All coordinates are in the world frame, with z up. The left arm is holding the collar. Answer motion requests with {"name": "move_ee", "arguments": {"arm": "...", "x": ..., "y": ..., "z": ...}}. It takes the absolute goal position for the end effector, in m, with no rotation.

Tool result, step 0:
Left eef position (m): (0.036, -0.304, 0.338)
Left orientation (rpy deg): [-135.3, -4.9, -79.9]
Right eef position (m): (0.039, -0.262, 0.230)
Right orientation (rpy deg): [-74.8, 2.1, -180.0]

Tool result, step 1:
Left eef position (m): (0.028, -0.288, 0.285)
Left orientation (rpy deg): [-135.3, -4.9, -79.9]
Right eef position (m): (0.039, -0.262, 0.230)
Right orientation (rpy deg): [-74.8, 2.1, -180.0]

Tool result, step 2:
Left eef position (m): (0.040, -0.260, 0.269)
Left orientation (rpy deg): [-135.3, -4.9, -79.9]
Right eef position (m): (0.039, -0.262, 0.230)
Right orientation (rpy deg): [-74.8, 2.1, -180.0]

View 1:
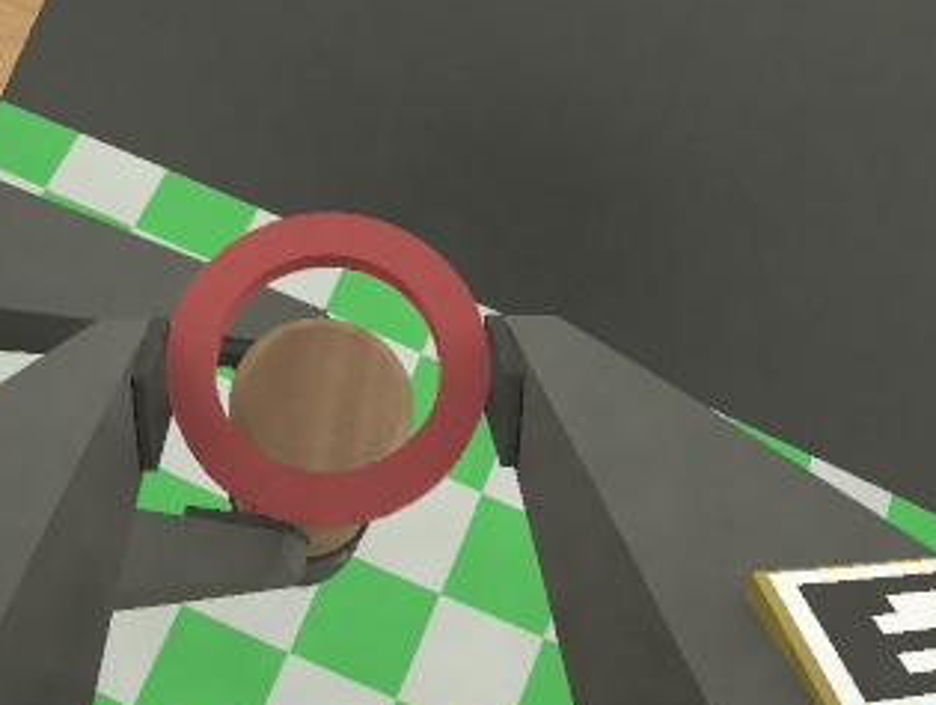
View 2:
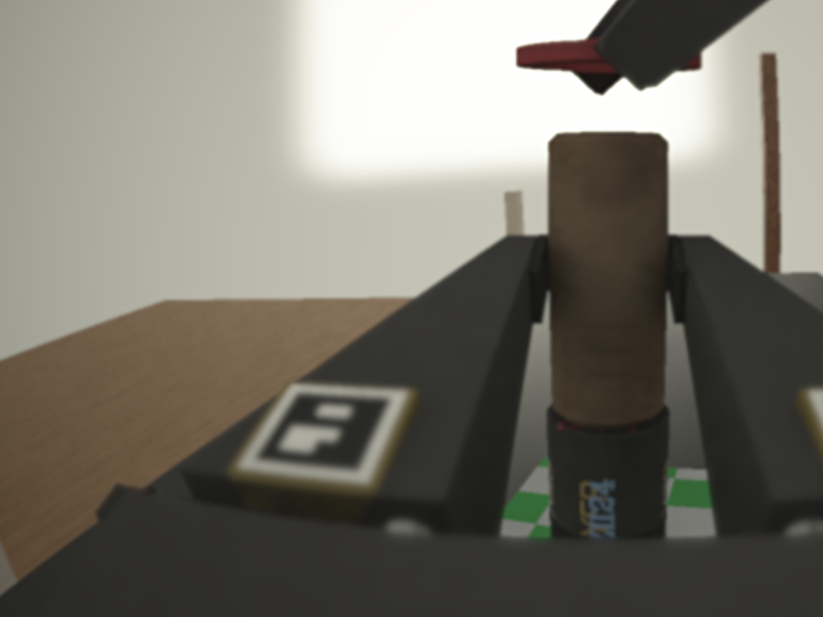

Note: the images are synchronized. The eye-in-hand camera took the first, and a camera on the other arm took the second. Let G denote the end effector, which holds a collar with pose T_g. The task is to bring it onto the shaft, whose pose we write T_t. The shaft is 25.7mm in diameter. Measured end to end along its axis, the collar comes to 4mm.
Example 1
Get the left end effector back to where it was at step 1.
{"name": "move_ee", "arguments": {"arm": "left", "x": 0.028, "y": -0.288, "z": 0.285}}
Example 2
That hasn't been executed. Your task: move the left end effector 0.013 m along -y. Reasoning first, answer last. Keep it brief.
Now at (0.040, -0.260, 0.269)
Move by (0.000, -0.013, 0.000)
x: 0.040 + 0.000 = 0.040
y: -0.260 - 0.013 = -0.273
z: 0.269 + 0.000 = 0.269
So: {"name": "move_ee", "arguments": {"arm": "left", "x": 0.040, "y": -0.273, "z": 0.269}}
